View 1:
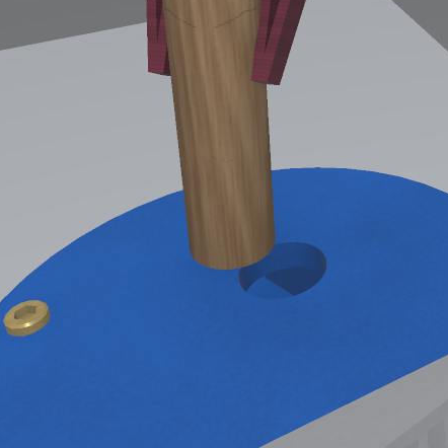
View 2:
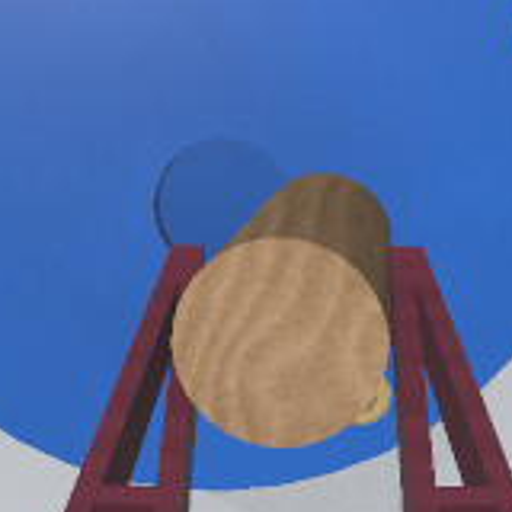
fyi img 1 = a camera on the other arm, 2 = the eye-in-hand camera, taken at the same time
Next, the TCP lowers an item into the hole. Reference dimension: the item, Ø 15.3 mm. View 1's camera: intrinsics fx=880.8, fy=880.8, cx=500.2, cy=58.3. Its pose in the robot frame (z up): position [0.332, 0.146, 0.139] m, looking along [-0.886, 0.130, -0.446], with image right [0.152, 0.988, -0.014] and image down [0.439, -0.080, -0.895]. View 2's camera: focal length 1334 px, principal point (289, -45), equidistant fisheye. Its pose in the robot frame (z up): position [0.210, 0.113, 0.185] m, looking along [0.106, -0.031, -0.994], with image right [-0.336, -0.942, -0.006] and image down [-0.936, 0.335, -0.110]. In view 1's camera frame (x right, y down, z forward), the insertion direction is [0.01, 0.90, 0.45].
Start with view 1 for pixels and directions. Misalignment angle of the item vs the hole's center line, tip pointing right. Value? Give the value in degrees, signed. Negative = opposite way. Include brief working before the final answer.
Tip at (233, 242)
30 mm back along its center line: (221, 101)
If it were straight, that would be at (206, 102)
The difference has a component of 14.4 px right
At about 6.15 px/mm, that's 14.4 / 6.15 = 2.3 mm
Its tail end leans asin(2.3 / 30) = 4° that way, so its tip points left
So: -4
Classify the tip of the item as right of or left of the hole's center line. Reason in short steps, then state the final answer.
Tip at (233, 242), hole at (283, 269)
Gap along the axis ≈ 1.7 mm
Pushed straight in, it lands at (234, 249)
Its miss has a component of 44.9 px left
Scale that way ≈ 5.7 px/mm
Offset = 44.9 / 5.7 = 7.9 mm
So: left
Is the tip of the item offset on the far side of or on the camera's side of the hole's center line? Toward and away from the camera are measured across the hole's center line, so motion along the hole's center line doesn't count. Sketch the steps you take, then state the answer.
Tip at (233, 242), hole at (283, 269)
Gap along the axis ≈ 1.7 mm
Pushed straight in, it lands at (234, 249)
Its miss has a component of 29.7 px away from the camera
Scale that way ≈ 3.35 px/mm
Offset = 29.7 / 3.35 = 8.9 mm
So: far side
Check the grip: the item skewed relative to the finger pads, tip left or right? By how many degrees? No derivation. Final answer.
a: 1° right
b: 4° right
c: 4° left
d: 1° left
c
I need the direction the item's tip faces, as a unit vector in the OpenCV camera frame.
[-0.06, 0.90, 0.43]
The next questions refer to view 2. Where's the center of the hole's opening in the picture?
(223, 207)
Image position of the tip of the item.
(323, 240)
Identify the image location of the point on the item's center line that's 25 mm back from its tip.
(308, 275)
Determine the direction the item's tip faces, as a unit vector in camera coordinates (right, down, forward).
[0.08, 0.08, 0.99]
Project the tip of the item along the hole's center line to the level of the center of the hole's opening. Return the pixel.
(323, 239)
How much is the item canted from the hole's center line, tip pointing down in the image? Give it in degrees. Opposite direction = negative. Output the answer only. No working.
-2
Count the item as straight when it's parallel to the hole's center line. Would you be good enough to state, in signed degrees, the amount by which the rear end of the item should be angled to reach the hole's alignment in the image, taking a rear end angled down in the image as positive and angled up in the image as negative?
-2°
